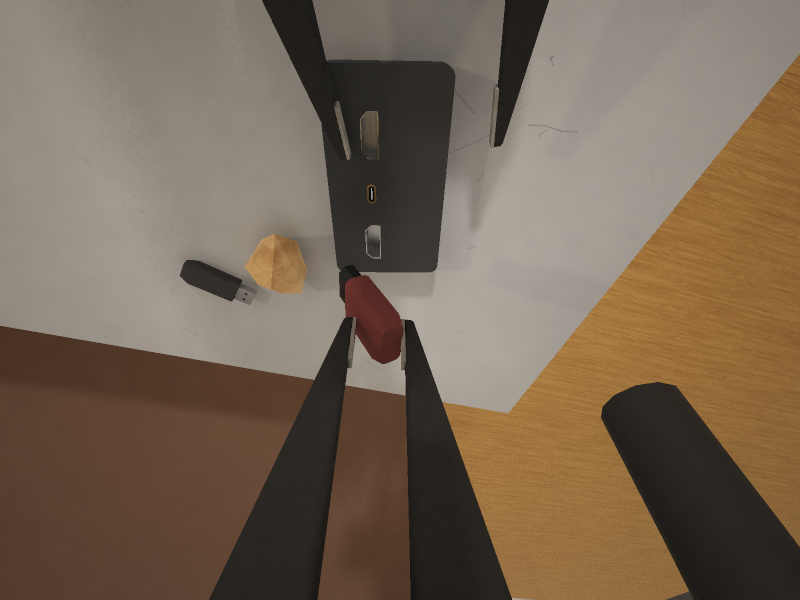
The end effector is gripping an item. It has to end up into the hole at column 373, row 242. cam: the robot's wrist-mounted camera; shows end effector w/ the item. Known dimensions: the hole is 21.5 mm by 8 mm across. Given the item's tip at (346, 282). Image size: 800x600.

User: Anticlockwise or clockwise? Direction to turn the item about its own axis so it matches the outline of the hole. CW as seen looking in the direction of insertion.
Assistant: anticlockwise

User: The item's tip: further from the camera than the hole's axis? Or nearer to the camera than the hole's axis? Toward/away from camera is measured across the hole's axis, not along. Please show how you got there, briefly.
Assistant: Tip at (346, 282), hole at (373, 242)
Gap along the axis ≈ 42.1 mm
Pushed straight in, it lands at (353, 242)
Its miss has a component of 3.6 px further from the camera
Scale that way ≈ 1.45 px/mm
Offset = 3.6 / 1.45 = 2.5 mm
=> further

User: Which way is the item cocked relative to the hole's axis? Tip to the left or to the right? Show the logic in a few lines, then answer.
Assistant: Tip at (346, 282)
30 mm back along its center line: (372, 319)
If it were straight, that would be at (338, 321)
The difference has a component of 32.9 px to the right
At about 2.23 px/mm, that's 32.9 / 2.23 = 14.8 mm
Its rear end leans asin(14.8 / 30) = 30° that way, so its tip points to the left
=> left
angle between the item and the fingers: 30 degrees
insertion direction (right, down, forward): [-0.01, -0.62, 0.79]
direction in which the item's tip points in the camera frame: [-0.50, -0.59, 0.64]
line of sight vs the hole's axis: 29 degrees
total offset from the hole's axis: 11.9 mm
